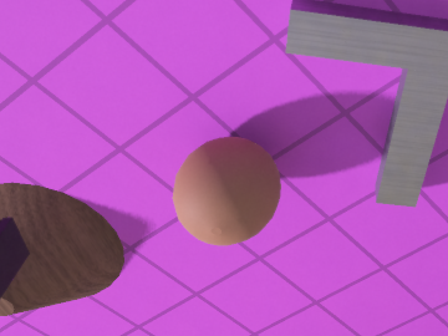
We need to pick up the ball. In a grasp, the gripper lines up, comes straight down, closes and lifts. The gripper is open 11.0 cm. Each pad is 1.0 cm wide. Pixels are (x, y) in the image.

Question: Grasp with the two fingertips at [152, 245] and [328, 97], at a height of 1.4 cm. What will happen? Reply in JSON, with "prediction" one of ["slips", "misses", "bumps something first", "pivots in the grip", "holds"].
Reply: {"prediction": "holds"}
